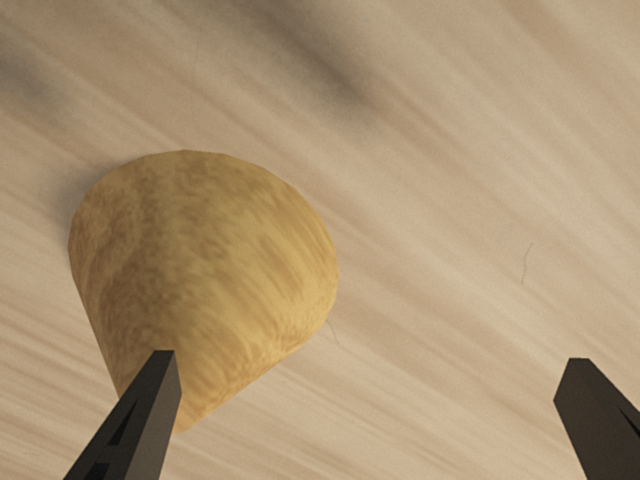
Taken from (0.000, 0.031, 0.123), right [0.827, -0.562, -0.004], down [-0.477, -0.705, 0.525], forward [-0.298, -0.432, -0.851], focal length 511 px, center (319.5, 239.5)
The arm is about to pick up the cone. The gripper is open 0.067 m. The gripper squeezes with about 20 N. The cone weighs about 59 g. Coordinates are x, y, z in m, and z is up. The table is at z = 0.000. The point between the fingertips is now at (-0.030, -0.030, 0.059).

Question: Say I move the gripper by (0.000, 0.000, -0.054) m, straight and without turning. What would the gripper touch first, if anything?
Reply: The cone

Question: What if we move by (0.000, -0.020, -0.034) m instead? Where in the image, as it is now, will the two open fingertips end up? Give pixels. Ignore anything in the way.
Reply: (266, 317) and (534, 322)

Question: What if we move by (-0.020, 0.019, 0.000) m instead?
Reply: (17, 353) and (408, 360)
